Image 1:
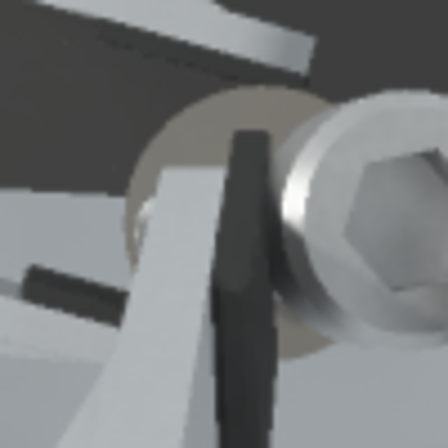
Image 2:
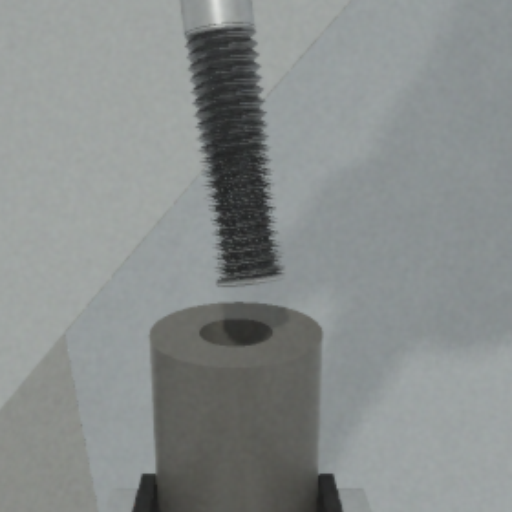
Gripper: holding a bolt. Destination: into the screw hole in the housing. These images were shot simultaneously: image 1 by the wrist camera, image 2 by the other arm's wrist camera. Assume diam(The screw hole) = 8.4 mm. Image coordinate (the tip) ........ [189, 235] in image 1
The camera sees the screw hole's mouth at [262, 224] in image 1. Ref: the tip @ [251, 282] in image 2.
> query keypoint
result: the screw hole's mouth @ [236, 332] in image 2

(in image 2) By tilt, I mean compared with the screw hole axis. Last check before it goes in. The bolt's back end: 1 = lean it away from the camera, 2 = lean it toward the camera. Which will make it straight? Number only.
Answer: 2
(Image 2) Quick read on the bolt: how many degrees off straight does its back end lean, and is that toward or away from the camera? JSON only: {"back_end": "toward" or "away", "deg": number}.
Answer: {"back_end": "away", "deg": 15}
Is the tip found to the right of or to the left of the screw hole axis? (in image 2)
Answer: Right
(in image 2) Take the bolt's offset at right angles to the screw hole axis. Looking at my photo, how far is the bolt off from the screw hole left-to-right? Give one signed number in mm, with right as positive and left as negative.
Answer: +1.7 mm
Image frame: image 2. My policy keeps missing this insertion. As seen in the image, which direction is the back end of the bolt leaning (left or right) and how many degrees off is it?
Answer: Left, 7 degrees
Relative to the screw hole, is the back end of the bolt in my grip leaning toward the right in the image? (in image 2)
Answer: No
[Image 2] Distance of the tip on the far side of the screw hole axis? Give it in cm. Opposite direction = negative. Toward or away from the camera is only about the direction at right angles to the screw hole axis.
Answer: -0.42
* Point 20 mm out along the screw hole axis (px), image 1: [245, 233]
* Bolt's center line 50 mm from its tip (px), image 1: [400, 221]
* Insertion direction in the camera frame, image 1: [0.01, 0.22, 0.98]
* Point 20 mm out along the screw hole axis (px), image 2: [234, 160]
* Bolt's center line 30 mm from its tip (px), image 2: [216, 8]
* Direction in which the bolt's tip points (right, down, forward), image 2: [0.13, 0.99, 0.06]
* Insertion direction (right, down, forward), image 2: [0.01, 0.95, 0.32]
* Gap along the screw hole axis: 0.75 cm
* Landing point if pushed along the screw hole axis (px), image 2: [251, 346]
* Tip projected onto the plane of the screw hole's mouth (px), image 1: [198, 231]
